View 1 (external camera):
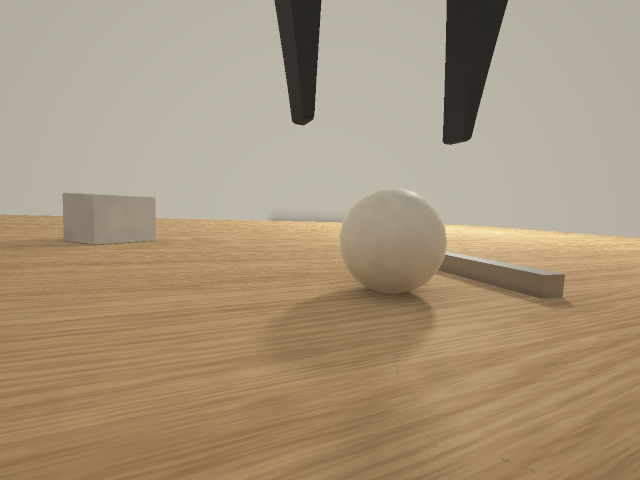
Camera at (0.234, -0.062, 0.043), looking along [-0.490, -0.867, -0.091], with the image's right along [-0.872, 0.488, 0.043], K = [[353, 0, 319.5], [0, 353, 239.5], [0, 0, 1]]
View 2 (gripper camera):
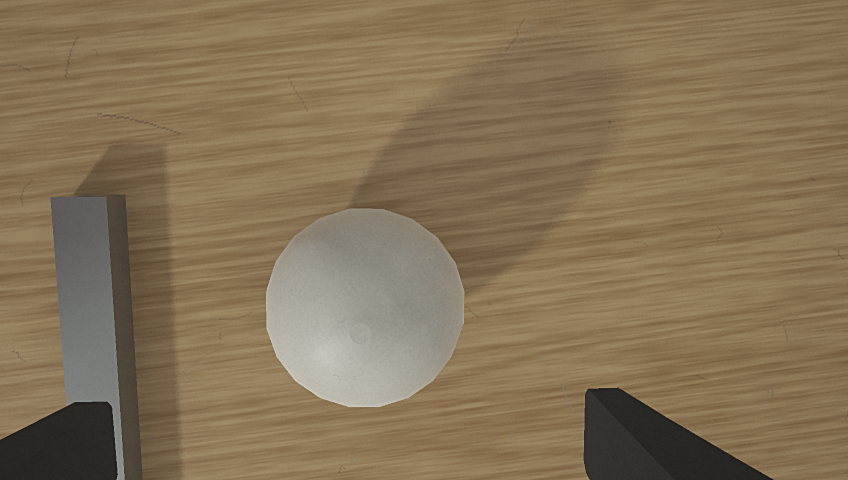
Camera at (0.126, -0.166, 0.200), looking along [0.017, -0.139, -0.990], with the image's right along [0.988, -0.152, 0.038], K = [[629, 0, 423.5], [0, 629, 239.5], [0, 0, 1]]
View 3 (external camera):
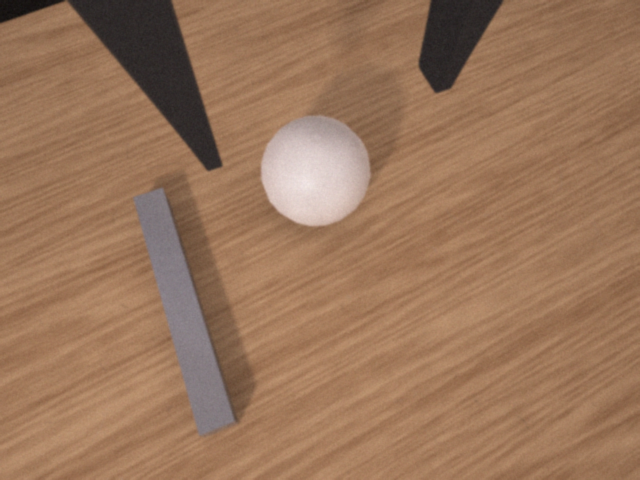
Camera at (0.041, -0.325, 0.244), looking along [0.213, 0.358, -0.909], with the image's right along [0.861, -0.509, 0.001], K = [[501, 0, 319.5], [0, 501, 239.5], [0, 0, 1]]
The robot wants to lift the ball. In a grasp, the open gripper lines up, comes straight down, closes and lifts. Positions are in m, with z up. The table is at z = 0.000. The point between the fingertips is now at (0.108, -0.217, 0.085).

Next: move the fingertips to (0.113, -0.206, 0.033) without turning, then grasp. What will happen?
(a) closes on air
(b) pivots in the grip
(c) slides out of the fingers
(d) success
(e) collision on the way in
d

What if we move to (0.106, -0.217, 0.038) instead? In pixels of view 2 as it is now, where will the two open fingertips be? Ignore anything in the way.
(185, 361) and (524, 353)

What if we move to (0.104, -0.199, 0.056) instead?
(134, 316) and (521, 308)

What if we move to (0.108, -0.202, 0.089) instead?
(87, 370) and (580, 358)

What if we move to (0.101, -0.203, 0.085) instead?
(61, 377) and (540, 365)

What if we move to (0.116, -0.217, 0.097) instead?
(130, 464) and (647, 448)
